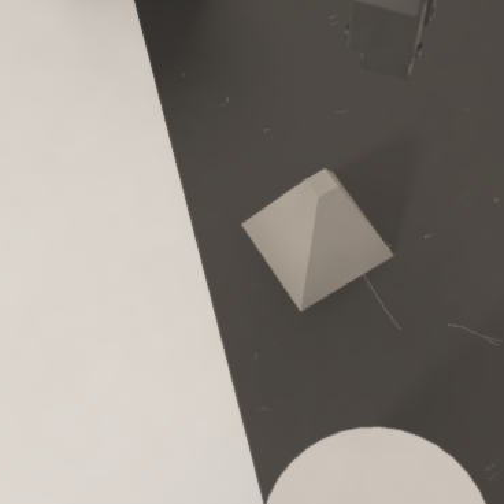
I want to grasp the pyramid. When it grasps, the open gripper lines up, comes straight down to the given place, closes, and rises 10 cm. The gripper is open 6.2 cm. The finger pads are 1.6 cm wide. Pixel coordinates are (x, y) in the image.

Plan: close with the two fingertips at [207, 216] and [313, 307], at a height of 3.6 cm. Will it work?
No.
